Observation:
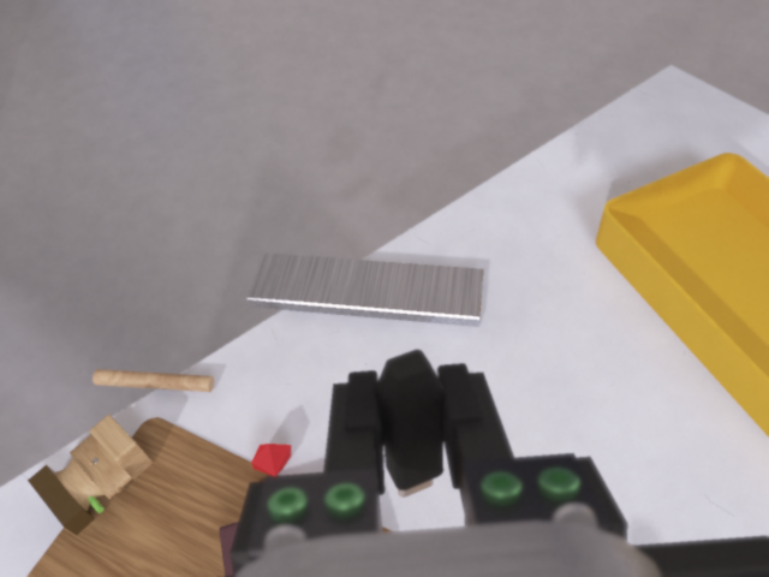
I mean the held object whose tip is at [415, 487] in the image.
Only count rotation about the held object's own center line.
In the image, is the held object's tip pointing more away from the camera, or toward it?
away

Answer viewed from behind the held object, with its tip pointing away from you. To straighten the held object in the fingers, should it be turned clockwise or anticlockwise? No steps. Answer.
clockwise

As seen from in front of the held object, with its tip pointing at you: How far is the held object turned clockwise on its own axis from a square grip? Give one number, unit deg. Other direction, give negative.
20

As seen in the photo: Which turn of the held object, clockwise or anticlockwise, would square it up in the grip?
clockwise
